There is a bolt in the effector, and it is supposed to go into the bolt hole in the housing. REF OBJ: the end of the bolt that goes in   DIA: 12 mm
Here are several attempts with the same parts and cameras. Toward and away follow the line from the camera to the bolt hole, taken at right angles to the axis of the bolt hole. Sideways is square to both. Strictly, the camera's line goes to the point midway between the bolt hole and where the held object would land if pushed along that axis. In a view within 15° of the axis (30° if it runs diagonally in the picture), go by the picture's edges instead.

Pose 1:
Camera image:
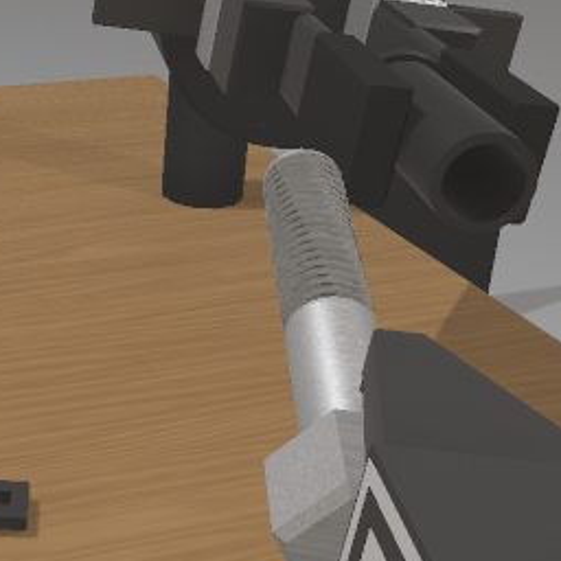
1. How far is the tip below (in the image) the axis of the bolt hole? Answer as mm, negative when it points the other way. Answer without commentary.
-1.1

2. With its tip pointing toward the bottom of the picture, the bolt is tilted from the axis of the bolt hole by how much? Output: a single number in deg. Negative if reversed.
-14

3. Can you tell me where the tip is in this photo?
[301, 180]

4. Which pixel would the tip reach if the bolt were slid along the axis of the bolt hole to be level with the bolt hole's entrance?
[298, 176]

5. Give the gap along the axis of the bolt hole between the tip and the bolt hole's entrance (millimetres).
1.5 mm

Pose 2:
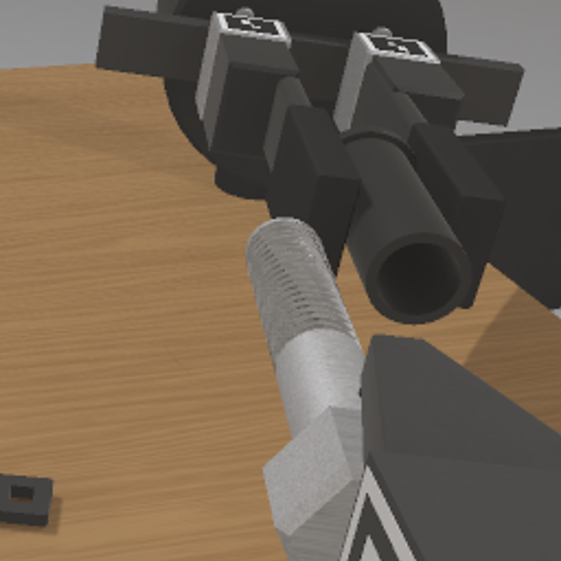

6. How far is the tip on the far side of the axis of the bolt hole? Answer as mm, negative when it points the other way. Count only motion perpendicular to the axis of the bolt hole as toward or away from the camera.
-14.8

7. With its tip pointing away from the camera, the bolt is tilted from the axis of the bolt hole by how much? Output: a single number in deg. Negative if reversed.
-1

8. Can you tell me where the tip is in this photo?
[282, 249]

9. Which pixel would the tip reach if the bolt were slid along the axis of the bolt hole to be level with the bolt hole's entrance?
[280, 243]

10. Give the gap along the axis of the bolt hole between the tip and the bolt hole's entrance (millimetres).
2.3 mm

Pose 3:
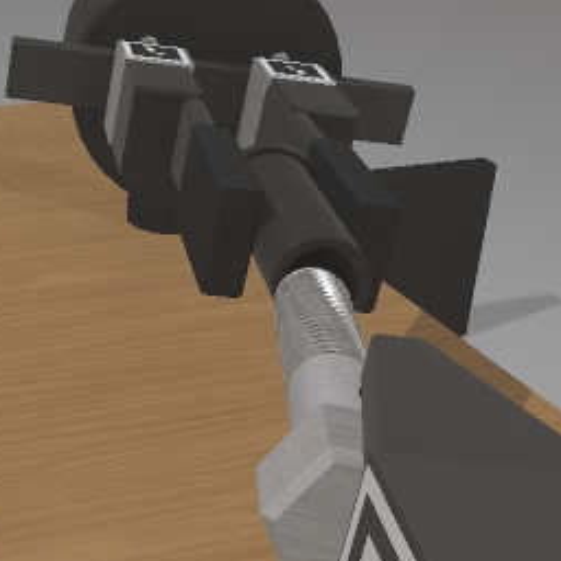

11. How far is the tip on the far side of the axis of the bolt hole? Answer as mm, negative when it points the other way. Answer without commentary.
-2.5

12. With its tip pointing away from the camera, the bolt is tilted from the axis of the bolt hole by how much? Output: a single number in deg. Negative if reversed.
9

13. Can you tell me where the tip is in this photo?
[310, 301]

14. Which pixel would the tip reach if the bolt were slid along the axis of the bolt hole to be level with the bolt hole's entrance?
[299, 279]

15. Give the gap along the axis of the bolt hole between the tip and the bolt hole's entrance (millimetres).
8.0 mm

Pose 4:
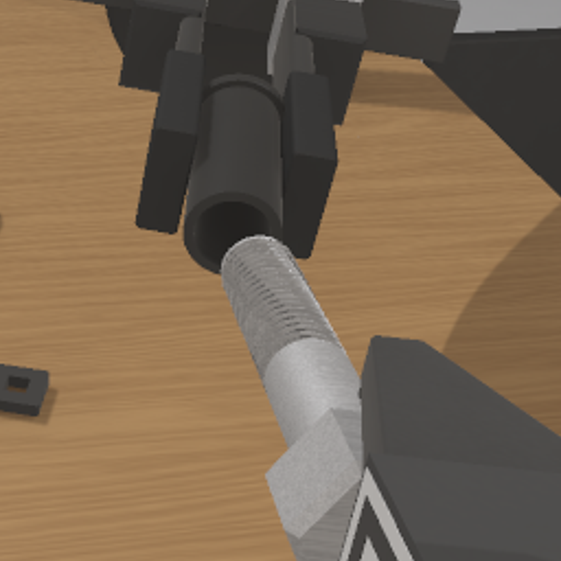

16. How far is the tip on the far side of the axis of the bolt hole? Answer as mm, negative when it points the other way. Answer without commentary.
-0.9

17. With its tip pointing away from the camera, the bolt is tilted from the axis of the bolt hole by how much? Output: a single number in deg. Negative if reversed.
8

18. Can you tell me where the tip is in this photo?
[256, 268]

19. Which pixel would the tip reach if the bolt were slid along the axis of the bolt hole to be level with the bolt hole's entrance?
[257, 231]

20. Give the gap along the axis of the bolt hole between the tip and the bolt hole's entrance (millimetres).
11.6 mm
